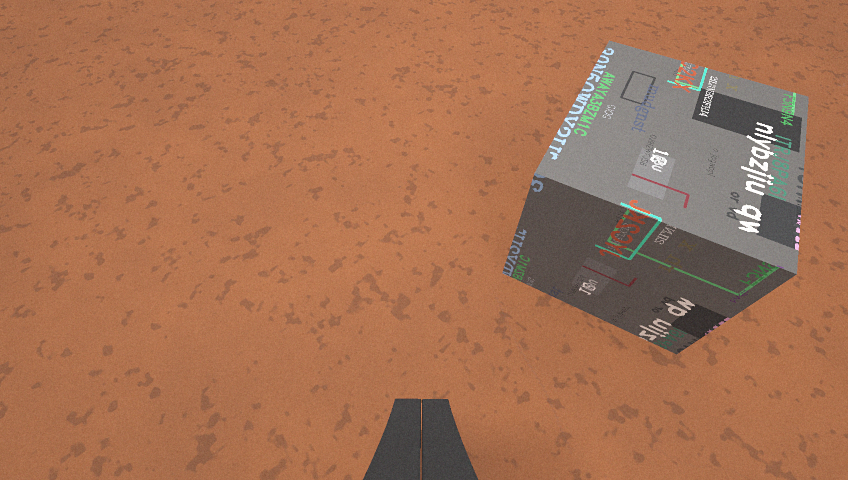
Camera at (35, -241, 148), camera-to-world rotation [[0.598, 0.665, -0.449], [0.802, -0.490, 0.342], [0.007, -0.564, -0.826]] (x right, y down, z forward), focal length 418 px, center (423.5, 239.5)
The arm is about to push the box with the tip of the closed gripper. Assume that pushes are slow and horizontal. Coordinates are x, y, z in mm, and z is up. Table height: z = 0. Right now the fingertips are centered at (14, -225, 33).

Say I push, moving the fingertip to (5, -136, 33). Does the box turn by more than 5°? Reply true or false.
false

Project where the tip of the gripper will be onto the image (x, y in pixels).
(615, 220)
